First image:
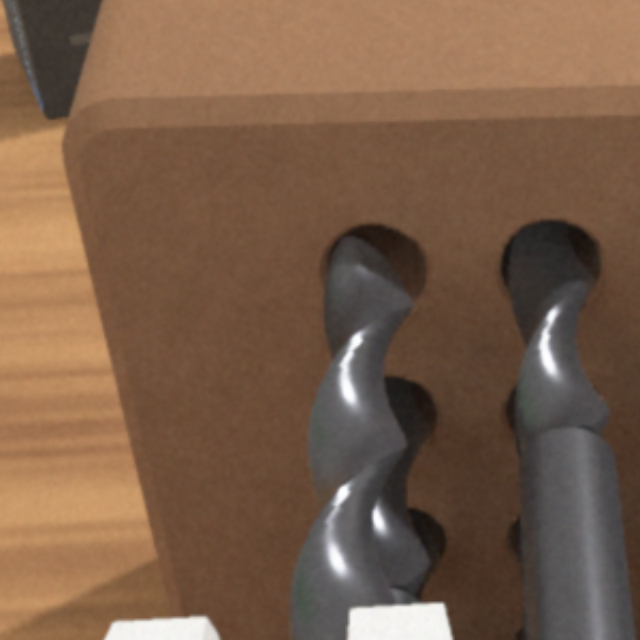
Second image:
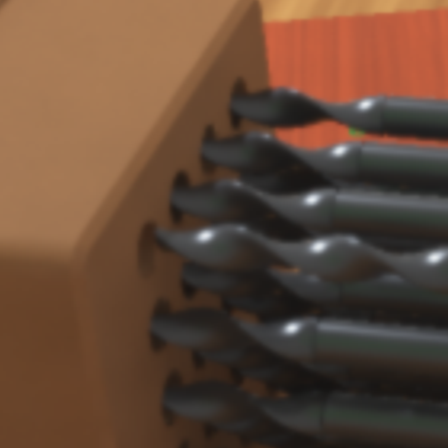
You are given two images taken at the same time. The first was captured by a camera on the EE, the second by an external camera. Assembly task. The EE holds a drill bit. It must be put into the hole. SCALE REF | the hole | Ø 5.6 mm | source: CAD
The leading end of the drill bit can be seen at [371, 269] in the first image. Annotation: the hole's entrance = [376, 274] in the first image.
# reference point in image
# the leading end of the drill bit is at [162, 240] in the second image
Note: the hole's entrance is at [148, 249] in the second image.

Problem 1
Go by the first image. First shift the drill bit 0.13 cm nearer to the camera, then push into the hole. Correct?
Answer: Not yet. That move goes the wrong way. Move the drill bit 0.13 cm further from the camera. Then push it straight in.
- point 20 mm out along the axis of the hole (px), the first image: [366, 504]
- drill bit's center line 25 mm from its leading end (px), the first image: [346, 578]
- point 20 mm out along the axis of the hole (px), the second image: [334, 266]
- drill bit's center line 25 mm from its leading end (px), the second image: [395, 265]
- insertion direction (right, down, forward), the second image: [-0.97, -0.08, 0.22]
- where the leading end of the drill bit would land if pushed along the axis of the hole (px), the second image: [146, 238]
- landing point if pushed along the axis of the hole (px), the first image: [371, 252]
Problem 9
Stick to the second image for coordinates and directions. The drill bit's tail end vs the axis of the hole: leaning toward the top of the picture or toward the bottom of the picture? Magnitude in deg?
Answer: down, 1°
